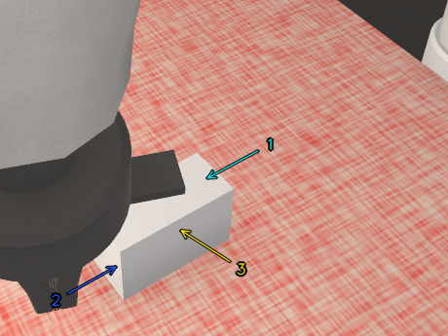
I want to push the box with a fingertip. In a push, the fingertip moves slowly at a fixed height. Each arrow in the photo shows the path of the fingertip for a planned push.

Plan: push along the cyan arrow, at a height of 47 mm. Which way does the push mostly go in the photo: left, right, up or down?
left

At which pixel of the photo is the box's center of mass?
[161, 225]

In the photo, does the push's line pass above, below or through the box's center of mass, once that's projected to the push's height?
Through it

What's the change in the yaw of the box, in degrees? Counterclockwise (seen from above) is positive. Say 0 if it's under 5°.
0
